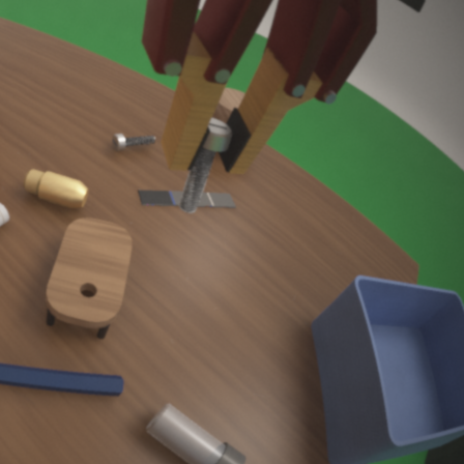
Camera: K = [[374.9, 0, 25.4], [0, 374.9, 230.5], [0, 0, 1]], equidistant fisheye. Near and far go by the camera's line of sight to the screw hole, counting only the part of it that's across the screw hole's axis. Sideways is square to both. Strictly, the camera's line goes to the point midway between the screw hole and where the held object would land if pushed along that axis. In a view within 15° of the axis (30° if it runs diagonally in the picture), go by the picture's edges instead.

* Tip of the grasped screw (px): [187, 207]
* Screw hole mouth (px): [88, 290]
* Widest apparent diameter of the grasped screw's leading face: 18 px
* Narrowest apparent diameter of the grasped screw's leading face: 10 px
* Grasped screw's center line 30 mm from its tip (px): [207, 145]
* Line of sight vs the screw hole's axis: 33.7°
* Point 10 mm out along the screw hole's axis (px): [91, 279]
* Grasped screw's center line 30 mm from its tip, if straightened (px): [209, 149]
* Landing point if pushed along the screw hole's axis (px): [149, 292]
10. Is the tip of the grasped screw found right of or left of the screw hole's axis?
Right
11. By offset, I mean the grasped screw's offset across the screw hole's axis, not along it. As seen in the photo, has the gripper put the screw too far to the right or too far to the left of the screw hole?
It has put it too far to the right.
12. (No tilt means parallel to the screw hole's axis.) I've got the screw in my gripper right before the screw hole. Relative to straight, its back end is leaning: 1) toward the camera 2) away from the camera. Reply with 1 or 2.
2
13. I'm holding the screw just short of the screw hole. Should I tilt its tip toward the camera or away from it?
Away from the camera.
